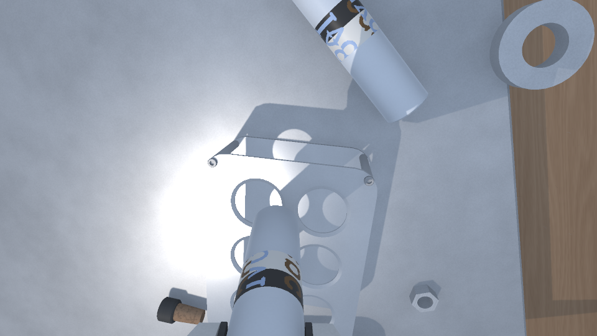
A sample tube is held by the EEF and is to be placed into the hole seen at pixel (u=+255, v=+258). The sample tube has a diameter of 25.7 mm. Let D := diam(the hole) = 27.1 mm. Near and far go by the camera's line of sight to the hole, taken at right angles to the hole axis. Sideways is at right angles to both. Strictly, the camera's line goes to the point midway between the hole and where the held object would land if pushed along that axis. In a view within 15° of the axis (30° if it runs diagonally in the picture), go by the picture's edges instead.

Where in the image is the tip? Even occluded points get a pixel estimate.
(275, 225)

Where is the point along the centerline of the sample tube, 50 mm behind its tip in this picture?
(270, 286)

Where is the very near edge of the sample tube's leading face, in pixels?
(282, 207)

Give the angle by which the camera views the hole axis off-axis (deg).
38°

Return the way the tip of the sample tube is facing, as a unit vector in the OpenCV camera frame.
[-0.02, -0.32, 0.95]

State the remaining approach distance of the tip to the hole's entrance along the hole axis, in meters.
0.0018 m

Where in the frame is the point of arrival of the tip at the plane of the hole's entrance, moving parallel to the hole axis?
(276, 223)

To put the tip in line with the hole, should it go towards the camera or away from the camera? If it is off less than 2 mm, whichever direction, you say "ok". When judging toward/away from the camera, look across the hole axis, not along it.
Away

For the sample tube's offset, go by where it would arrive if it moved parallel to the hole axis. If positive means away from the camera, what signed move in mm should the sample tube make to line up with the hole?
+27.3 mm

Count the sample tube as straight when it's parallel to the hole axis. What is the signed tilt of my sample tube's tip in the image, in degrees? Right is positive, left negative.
-8°

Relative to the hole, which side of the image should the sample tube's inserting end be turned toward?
Right

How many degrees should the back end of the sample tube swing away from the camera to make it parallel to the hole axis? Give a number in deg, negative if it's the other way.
4

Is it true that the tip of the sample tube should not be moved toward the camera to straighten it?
No
